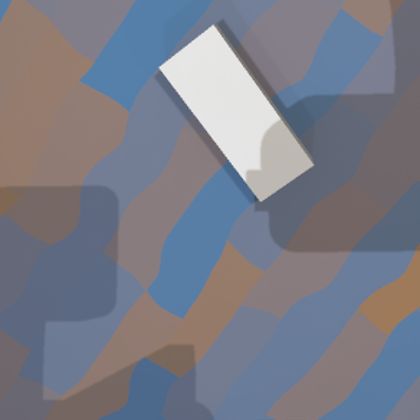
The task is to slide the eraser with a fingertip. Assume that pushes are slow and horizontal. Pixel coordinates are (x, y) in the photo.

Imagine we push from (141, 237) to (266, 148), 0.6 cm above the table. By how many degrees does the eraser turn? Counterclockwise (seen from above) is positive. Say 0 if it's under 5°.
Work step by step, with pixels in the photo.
In the photo, it goes mostly right.
The center of mass is at (239, 114).
The push's line passes below the center of mass.
Pushing right, below the center of mass, turns it counterclockwise.
Answer: 33
